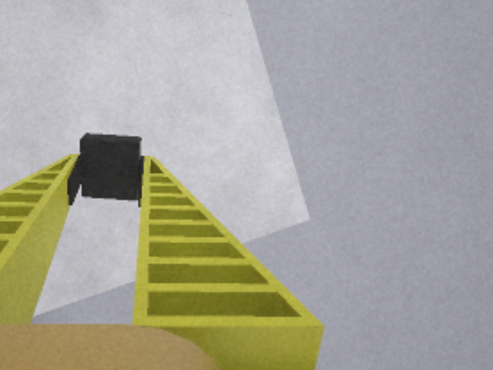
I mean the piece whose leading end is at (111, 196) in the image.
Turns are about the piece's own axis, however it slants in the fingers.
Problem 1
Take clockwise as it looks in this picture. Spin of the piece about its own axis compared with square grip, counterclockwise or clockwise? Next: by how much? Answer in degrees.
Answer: Clockwise, 6.4°
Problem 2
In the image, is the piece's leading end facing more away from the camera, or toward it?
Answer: Away
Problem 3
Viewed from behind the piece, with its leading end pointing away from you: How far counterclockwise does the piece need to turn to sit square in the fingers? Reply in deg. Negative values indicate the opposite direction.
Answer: 6.4
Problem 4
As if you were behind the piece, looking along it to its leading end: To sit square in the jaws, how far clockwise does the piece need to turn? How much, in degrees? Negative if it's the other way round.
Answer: -6.4
